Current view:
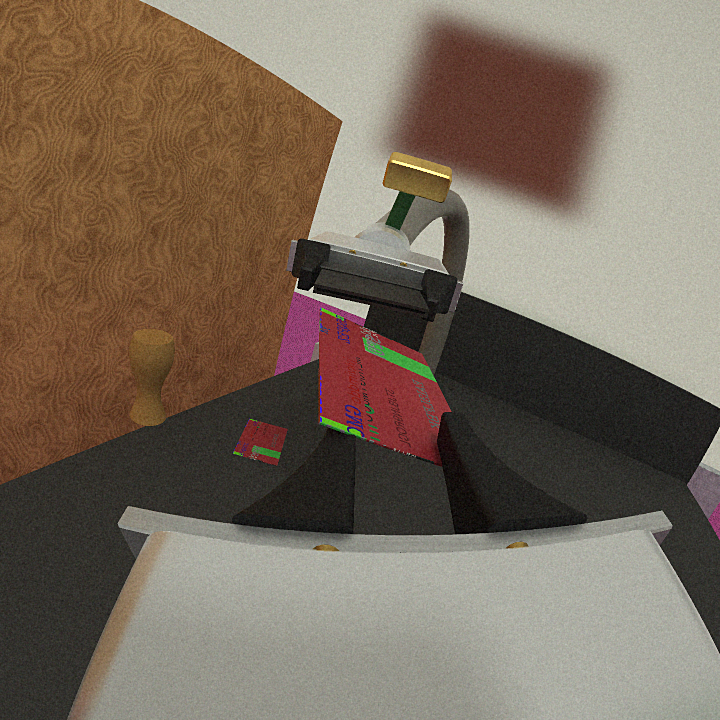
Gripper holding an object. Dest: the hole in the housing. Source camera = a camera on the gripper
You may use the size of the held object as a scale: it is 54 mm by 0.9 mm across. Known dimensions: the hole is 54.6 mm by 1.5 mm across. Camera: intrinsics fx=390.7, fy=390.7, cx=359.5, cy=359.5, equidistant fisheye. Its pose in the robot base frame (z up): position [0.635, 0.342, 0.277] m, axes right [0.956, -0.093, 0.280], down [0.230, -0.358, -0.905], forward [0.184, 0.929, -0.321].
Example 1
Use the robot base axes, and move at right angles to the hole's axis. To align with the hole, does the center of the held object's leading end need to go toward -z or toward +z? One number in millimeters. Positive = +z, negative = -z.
10
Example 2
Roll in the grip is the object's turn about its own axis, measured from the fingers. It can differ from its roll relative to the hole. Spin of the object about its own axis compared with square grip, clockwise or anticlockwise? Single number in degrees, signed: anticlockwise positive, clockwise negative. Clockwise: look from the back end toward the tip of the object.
-25
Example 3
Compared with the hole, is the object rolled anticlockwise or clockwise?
Clockwise
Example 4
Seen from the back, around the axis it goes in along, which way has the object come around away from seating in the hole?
Clockwise
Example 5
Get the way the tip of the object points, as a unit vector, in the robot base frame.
[-0.02, 0.99, 0.10]
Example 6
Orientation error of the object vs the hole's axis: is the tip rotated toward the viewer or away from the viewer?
Toward
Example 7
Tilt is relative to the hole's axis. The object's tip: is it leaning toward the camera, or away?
toward
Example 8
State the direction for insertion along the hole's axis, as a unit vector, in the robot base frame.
[0.08, 0.99, 0.09]
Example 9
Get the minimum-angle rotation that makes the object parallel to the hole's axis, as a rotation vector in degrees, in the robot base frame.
[0, 1, -6]
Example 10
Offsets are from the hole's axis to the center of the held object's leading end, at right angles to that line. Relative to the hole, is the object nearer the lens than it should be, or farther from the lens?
Farther
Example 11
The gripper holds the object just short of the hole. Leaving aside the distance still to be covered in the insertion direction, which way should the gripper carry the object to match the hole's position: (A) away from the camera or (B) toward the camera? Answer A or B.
B
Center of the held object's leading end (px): [373, 332]
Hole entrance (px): [371, 300]
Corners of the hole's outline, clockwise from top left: [318, 287], [423, 311], [422, 314], [318, 290]
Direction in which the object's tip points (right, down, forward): [-0.09, -0.45, 0.89]
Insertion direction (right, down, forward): [0.01, -0.42, 0.91]
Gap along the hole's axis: 15 mm
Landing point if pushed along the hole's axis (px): [372, 321]
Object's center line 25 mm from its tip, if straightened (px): [374, 354]
